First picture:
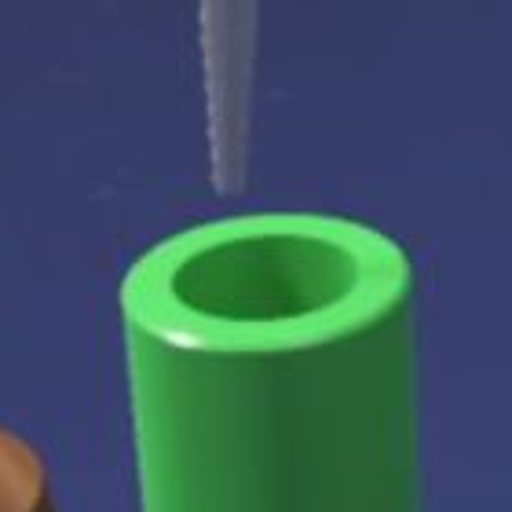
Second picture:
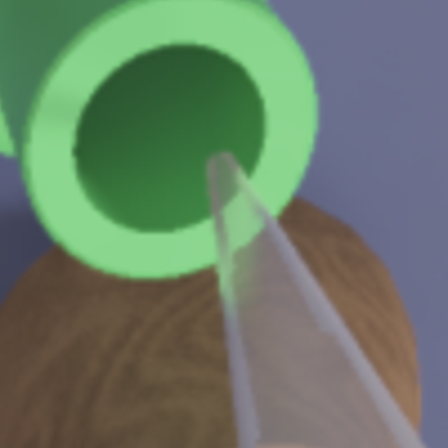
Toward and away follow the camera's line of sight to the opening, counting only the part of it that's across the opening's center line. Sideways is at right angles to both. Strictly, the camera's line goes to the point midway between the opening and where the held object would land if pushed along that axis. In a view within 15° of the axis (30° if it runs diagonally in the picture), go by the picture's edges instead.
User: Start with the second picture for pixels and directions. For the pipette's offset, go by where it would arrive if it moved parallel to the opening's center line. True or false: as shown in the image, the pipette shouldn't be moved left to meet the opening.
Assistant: False
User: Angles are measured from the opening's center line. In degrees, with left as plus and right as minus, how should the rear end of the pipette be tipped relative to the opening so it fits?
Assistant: -3°
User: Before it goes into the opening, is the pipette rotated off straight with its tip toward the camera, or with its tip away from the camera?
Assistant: It's rotated with its tip away from the camera.
